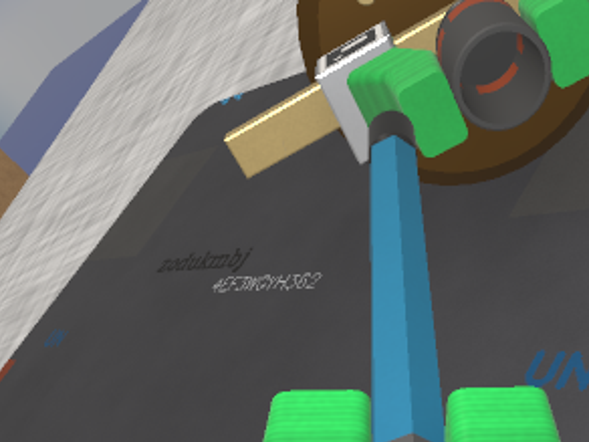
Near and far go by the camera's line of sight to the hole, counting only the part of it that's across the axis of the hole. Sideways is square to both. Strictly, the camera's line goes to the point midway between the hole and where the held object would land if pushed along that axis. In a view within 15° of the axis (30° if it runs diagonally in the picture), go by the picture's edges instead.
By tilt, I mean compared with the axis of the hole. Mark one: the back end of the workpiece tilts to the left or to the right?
left
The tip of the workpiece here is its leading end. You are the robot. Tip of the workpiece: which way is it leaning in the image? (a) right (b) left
a
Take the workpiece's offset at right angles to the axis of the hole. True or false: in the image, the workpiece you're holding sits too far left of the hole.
True
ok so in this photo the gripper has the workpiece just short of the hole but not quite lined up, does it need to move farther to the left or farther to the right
farther to the right
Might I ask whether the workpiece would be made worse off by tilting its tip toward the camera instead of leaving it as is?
Yes
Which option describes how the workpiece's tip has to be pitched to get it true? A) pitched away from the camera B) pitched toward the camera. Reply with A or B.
A
